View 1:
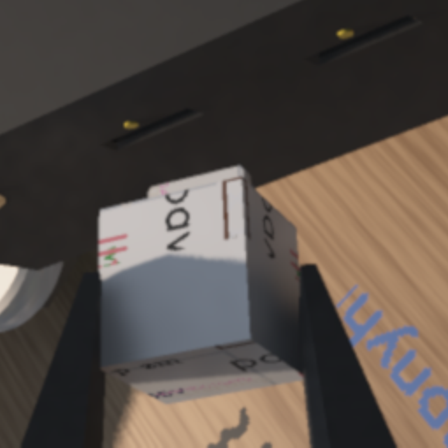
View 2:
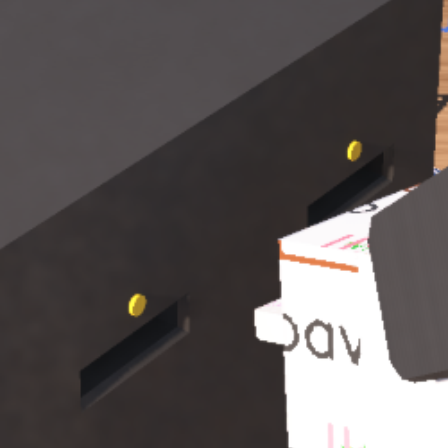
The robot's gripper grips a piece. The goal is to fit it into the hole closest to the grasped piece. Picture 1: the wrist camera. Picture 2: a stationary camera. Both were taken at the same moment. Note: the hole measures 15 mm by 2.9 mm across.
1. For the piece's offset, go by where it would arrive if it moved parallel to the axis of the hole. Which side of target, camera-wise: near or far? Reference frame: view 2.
Far.

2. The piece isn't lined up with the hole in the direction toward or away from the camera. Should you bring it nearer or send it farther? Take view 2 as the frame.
Nearer

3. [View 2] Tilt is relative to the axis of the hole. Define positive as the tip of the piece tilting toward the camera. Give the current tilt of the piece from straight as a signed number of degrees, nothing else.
-9

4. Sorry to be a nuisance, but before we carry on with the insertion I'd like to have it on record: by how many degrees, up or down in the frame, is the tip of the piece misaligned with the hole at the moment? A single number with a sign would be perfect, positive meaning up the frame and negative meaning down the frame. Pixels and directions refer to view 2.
-8°

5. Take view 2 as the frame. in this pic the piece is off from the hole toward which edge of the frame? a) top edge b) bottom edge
a

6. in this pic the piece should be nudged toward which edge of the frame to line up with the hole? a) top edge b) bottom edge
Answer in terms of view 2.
b

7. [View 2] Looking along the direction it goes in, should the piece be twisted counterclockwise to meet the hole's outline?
Yes.

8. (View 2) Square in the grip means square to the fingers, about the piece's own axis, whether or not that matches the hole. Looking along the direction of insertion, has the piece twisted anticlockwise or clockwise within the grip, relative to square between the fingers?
anticlockwise

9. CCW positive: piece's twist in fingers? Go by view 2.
+25°

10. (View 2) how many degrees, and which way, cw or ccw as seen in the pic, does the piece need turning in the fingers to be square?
25° cw
